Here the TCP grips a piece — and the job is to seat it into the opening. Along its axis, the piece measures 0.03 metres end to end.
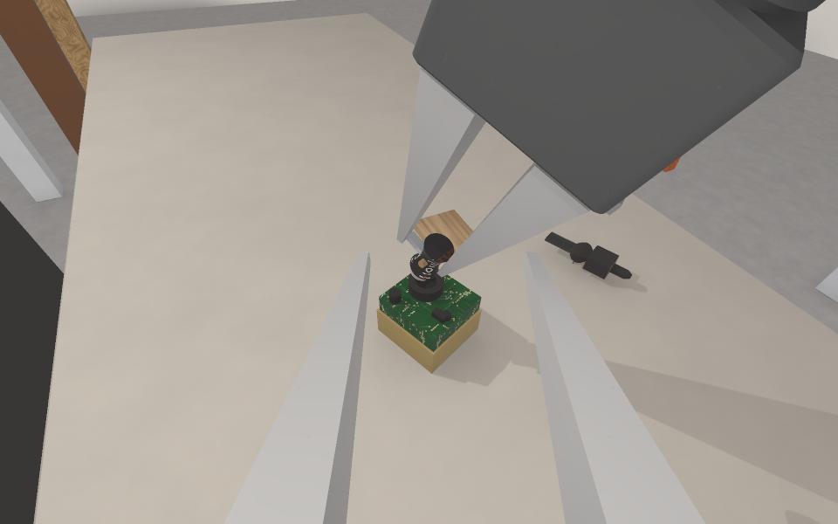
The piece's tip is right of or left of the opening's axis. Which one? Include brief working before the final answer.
Leading end at (420, 271), opening at (426, 280)
Gap along the axis ≈ 15.6 mm
Pushed straight in, it lands at (419, 288)
Its miss has a component of 6.3 px left
Scale that way ≈ 1.55 px/mm
Offset = 6.3 / 1.55 = 4.1 mm
So: left
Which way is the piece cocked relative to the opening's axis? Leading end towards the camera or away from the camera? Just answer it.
away
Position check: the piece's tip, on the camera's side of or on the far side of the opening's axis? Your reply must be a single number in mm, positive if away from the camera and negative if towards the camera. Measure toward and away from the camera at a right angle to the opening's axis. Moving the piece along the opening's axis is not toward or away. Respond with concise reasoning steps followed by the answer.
Leading end at (420, 271), opening at (426, 280)
Gap along the axis ≈ 15.6 mm
Pushed straight in, it lands at (419, 288)
Its miss has a component of 8.2 px towards the camera
Scale that way ≈ 1.14 px/mm
Offset = 8.2 / 1.14 = 7.2 mm
So: -7.2
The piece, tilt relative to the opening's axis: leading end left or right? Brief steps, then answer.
Leading end at (420, 271)
30 mm back along its center line: (438, 248)
If it were straight, that would be at (421, 233)
The difference has a component of 17.6 px right
At about 1.81 px/mm, that's 17.6 / 1.81 = 9.7 mm
Its rear end leans asin(9.7 / 30) = 19° that way, so its leading end points left
So: left
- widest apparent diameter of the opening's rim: 21 px
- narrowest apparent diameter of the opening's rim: 15 px
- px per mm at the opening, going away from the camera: 1.1
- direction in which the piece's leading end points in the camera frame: [-0.35, 0.41, 0.84]
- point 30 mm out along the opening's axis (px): (428, 245)
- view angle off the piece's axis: 33°
